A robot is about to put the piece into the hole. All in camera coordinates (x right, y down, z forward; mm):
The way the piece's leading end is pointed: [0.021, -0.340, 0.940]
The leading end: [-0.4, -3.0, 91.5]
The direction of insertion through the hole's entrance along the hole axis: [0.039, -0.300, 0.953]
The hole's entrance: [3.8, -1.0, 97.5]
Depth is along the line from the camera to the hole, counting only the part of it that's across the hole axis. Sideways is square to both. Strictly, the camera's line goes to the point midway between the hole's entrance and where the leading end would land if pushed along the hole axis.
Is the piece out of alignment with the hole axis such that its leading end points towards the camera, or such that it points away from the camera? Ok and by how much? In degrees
Towards, 2°

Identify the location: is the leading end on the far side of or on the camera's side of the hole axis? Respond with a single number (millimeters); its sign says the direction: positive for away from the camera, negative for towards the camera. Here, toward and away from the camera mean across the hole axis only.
-3.4

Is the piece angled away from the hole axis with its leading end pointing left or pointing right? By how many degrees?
Left, 1°

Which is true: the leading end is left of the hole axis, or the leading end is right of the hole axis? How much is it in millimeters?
Left, 4.2 mm
